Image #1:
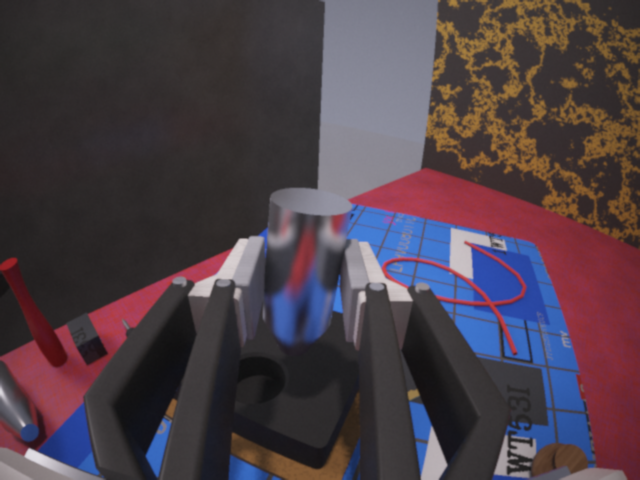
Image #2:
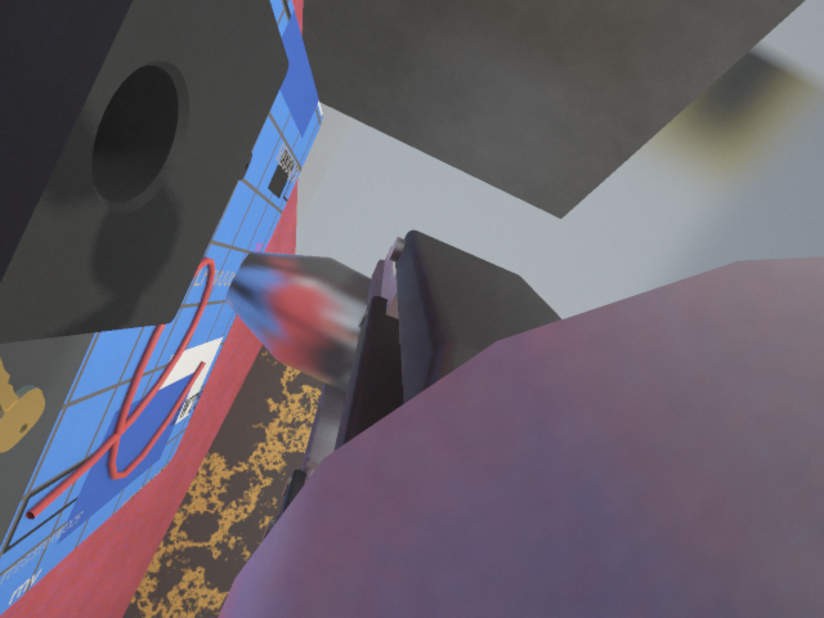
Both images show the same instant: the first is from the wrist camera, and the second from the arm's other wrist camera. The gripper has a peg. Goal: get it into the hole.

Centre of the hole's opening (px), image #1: (255, 376)
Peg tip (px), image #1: (293, 345)
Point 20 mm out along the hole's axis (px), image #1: (251, 354)
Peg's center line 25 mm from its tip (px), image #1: (298, 305)
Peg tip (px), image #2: (238, 276)
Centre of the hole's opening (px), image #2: (146, 140)
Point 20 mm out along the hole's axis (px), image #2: (223, 176)
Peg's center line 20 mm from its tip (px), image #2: (308, 310)
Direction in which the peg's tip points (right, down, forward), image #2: [-0.87, -0.45, -0.22]
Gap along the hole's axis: 31.6 mm
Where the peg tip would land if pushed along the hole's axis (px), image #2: (122, 225)
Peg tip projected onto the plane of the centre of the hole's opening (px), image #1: (294, 382)

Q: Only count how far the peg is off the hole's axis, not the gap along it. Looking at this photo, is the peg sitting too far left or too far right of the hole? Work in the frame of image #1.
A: It's sitting too far right.

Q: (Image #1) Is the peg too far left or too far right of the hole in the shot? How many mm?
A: Right, 21.7 mm

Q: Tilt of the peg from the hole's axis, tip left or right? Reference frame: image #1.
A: Left

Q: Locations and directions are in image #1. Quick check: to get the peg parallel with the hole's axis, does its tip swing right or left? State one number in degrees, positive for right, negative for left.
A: 6

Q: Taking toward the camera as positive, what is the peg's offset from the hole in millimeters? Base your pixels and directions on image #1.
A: 6.2 mm

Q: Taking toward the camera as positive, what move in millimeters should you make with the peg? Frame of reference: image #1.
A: -6.2 mm

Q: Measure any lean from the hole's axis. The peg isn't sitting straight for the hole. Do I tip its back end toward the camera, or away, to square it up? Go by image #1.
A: Toward

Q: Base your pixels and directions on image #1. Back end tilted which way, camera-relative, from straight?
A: Away from the camera.

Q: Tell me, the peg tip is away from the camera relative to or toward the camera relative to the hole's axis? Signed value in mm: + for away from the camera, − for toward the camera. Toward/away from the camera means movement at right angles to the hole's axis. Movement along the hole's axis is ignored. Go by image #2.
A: 6.0

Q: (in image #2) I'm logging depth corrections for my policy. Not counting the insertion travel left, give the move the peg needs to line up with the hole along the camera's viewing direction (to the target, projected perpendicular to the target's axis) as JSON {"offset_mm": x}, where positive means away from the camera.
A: {"offset_mm": -6.0}

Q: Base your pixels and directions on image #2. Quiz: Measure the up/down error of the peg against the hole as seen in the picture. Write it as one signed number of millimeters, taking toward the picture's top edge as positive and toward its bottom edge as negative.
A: -21.7 mm
